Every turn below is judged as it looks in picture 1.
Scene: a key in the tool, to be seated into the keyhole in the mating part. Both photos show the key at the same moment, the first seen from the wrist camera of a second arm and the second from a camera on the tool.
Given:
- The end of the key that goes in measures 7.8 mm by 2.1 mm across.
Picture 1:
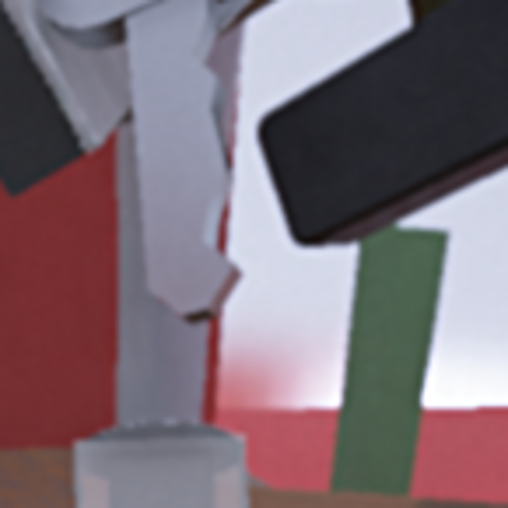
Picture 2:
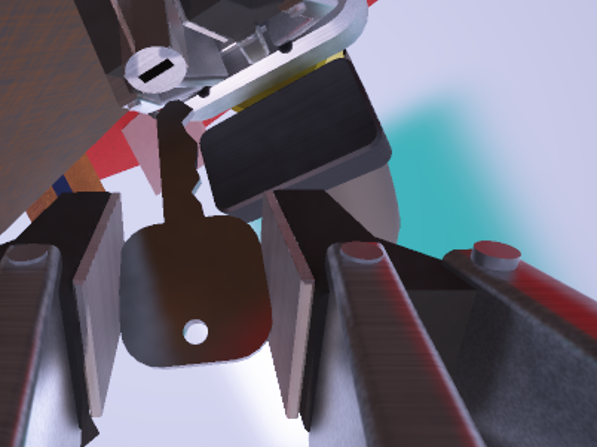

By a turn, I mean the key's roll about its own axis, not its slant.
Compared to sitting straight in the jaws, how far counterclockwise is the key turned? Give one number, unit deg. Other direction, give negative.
-8

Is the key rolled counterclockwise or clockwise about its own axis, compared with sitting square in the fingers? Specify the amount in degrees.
clockwise, 8 degrees
